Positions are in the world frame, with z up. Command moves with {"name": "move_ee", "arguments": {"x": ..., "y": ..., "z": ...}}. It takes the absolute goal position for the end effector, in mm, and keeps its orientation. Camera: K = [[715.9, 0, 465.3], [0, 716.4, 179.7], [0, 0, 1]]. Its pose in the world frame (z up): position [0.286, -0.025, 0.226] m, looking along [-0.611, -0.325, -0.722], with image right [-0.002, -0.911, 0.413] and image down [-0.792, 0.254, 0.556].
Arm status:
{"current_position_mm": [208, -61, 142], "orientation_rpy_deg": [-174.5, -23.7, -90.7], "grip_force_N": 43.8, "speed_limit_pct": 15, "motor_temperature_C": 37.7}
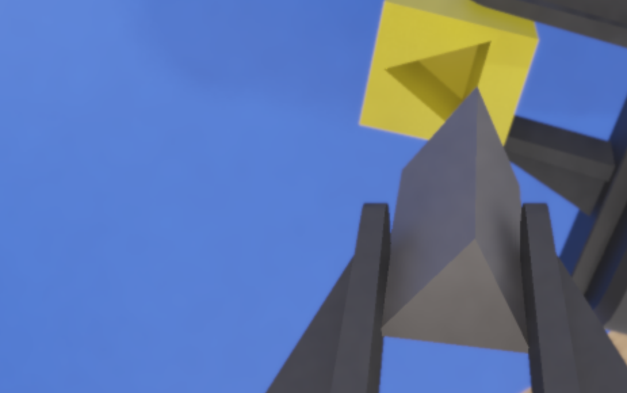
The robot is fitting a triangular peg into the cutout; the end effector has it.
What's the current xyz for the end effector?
[208, -61, 142]
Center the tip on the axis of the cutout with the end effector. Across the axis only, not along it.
{"name": "move_ee", "arguments": {"x": 209, "y": -57, "z": 140}}
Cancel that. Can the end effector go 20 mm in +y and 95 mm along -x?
{"name": "move_ee", "arguments": {"x": 113, "y": -41, "z": 142}}
